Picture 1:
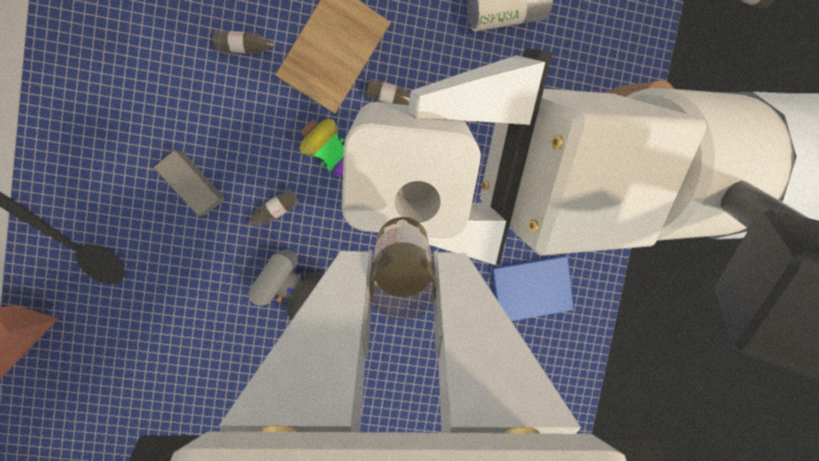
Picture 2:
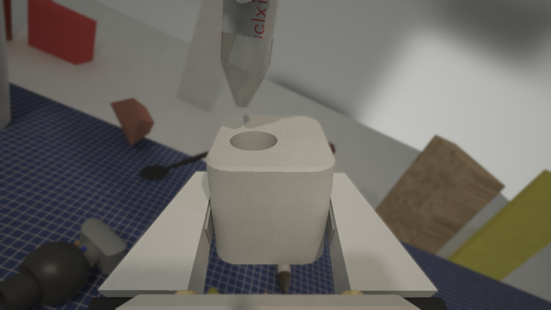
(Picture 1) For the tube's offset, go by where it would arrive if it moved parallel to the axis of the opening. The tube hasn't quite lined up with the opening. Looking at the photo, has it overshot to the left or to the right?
It has overshot to the left.

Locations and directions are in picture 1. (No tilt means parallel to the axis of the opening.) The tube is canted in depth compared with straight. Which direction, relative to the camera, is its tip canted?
Away from the camera

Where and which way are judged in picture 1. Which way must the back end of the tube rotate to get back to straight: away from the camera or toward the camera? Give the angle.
Away from the camera, 7°

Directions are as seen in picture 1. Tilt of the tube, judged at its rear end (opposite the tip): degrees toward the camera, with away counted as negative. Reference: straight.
7°

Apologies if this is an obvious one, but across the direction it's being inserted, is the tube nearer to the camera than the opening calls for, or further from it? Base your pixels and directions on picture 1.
further

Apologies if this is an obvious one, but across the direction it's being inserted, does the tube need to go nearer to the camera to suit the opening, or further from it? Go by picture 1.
nearer

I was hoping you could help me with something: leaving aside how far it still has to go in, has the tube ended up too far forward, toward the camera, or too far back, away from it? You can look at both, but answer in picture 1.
back
